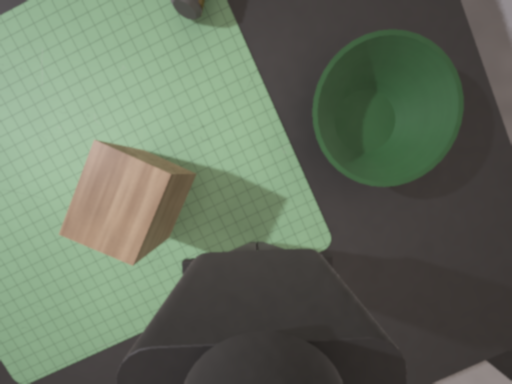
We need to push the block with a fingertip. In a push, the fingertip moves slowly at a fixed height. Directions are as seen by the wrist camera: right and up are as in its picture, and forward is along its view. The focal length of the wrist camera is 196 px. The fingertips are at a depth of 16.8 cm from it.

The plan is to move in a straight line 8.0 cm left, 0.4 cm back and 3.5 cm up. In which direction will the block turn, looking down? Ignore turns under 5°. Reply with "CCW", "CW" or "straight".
straight

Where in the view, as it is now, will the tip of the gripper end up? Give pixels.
[161, 202]

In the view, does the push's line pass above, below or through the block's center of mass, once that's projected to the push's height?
Through it
